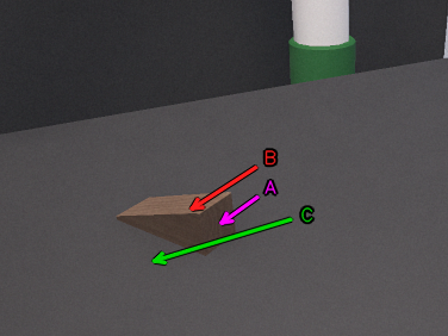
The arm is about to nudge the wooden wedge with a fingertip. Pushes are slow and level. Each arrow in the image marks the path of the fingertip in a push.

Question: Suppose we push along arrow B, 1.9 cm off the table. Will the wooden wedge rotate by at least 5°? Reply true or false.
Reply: true
